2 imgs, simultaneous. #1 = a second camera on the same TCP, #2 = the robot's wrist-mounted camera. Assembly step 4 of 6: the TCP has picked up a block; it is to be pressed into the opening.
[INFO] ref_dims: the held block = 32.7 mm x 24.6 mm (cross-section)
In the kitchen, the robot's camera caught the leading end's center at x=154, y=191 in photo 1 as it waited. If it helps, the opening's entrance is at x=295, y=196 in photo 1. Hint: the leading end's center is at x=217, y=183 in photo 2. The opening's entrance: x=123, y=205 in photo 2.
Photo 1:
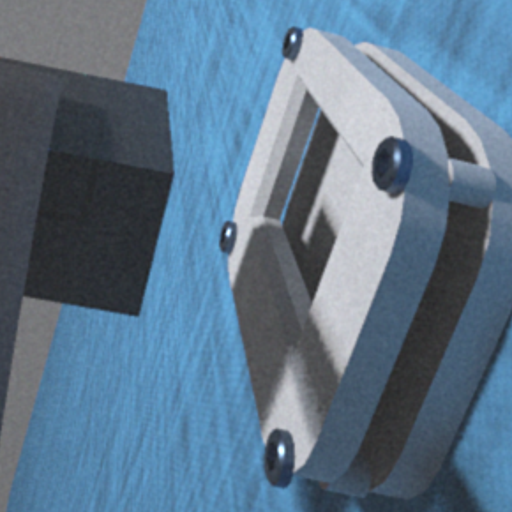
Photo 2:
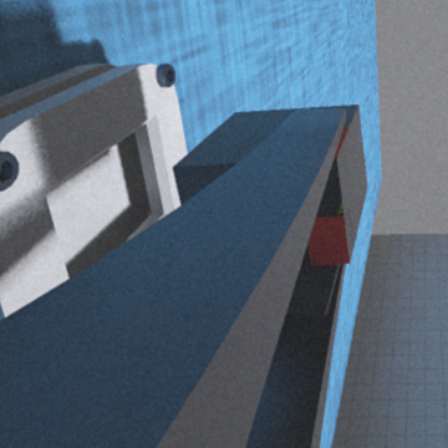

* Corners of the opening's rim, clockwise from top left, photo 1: x=296, y=86, x=354, y=171, x=293, y=338, x=253, y=213
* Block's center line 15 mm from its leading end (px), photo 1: x=68, y=174
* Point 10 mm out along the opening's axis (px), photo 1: x=238, y=182
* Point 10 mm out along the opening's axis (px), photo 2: x=164, y=205
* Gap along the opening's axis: 23 mm
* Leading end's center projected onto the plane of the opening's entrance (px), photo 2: x=120, y=184
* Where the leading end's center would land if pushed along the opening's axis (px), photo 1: x=284, y=222
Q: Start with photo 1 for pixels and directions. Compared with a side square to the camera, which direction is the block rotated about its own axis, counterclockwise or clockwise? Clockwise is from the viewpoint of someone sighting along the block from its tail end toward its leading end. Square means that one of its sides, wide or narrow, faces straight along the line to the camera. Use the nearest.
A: Clockwise
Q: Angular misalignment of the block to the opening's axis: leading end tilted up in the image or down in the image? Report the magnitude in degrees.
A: Up, 2.8°
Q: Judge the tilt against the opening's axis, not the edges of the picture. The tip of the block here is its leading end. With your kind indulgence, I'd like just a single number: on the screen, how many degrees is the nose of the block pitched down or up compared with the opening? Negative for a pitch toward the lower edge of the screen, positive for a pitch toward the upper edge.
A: +2.8°
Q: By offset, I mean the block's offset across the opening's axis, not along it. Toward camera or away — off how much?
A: 3 mm away from the camera.
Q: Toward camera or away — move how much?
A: 3 mm toward the camera.
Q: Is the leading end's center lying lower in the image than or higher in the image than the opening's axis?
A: Lower
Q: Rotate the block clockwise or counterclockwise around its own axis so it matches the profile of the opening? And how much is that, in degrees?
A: Counterclockwise, 1.8°
